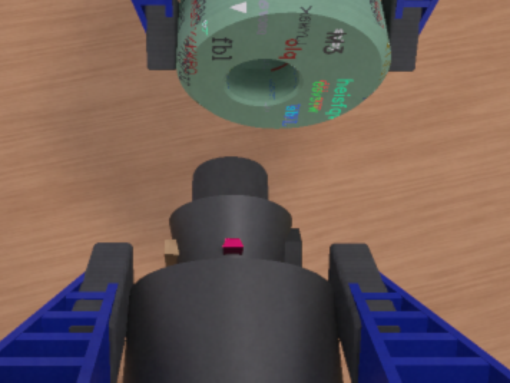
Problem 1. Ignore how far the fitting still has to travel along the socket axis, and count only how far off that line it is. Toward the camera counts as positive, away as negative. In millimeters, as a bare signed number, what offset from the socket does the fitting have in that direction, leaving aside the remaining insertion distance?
7.0
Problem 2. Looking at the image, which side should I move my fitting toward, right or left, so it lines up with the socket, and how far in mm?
Right, 7.9 mm
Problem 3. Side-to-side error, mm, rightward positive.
-7.9 mm
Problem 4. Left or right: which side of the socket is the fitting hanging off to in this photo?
left
